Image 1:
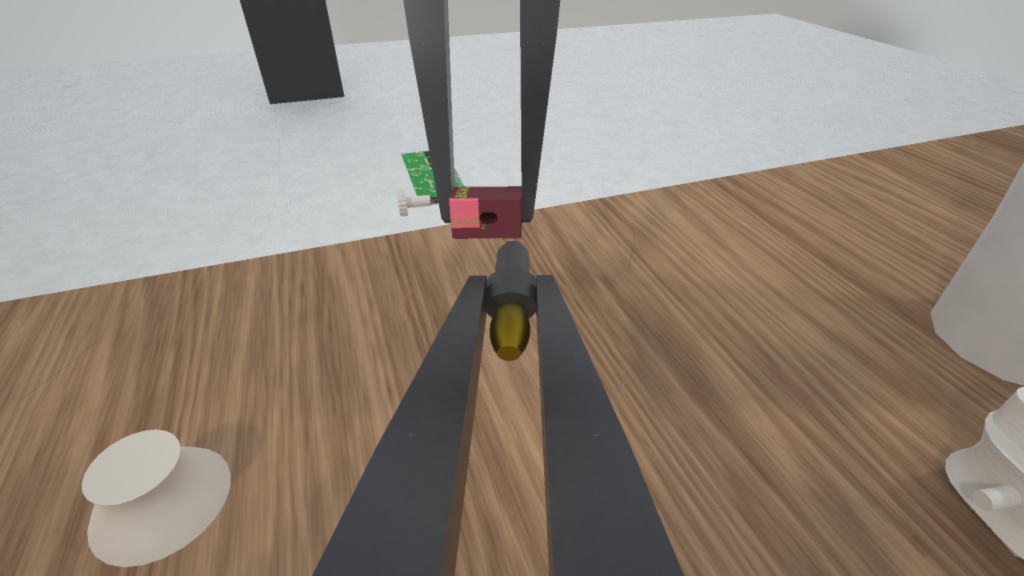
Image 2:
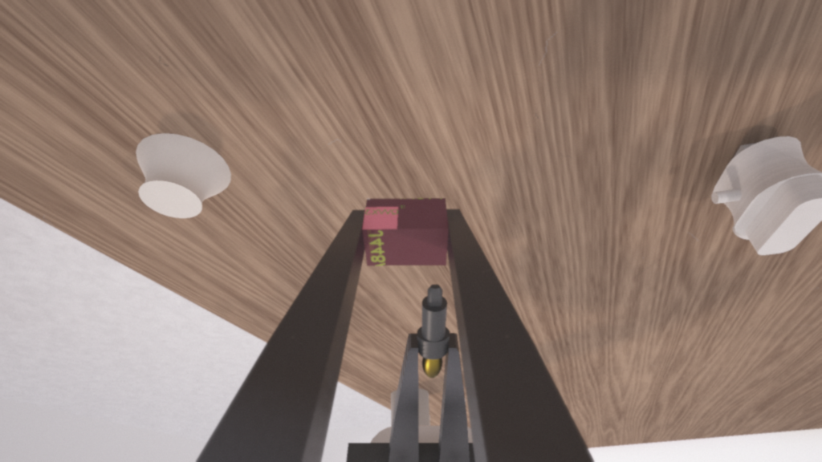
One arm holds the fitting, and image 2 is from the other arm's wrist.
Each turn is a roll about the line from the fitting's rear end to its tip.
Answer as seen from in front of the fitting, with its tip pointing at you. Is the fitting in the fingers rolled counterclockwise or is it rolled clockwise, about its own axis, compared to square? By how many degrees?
0°
